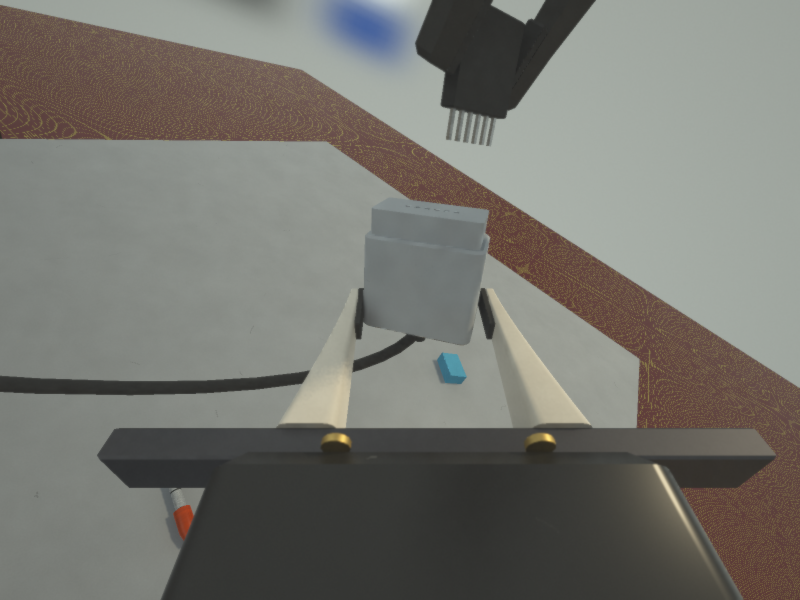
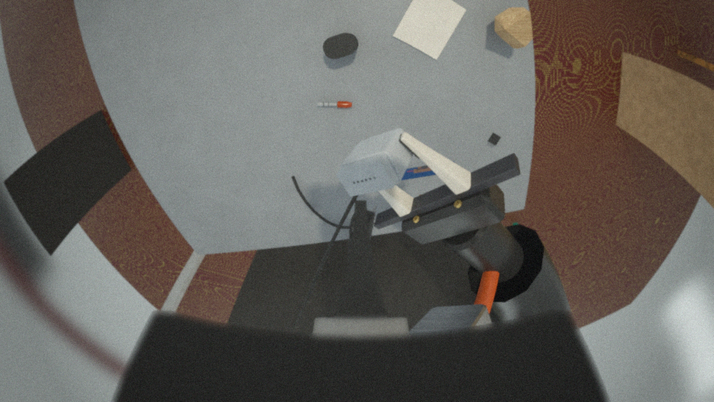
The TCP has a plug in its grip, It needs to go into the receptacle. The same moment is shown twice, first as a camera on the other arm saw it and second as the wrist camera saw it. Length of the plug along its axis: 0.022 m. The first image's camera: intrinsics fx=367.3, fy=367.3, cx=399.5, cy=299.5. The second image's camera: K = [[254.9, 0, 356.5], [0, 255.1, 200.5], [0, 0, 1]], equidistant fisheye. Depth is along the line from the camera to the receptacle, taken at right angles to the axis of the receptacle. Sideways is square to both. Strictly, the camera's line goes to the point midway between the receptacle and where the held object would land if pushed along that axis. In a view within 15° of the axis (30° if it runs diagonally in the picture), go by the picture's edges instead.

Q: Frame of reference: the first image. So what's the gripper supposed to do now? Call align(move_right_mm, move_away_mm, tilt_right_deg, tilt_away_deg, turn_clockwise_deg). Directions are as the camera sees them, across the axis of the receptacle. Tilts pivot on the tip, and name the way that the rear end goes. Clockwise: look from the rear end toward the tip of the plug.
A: align(-6.7, 10.9, -2, -5, 56)

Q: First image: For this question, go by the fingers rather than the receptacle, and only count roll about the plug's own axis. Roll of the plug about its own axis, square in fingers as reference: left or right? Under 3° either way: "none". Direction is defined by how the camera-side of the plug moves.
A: left

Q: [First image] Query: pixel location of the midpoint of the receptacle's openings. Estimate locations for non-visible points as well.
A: (432, 209)

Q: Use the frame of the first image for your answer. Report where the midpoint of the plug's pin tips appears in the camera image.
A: (469, 143)

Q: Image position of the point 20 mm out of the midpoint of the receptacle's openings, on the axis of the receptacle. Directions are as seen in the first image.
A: (441, 122)

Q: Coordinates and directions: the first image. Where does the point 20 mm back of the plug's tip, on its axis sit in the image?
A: (489, 26)

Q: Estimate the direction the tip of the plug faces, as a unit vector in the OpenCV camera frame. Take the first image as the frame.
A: [-0.11, 0.92, 0.39]

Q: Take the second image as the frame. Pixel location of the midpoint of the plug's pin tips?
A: (374, 216)

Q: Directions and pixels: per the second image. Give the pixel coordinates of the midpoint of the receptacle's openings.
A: (363, 180)

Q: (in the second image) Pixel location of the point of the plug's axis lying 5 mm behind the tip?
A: (369, 223)

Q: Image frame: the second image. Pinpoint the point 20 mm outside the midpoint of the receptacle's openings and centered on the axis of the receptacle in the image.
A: (346, 207)

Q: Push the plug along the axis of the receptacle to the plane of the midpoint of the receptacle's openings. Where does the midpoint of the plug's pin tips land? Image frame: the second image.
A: (386, 193)

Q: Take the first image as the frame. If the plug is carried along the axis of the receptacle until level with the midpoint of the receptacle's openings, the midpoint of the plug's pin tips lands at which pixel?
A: (458, 222)

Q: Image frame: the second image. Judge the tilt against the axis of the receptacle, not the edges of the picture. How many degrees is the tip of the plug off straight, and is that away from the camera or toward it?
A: 4°, away from the camera

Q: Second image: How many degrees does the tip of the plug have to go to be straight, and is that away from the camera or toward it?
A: 4°, toward the camera

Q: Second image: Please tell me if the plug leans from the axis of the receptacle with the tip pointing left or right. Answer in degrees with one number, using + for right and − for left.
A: +3

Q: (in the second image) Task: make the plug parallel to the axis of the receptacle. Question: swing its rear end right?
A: yes
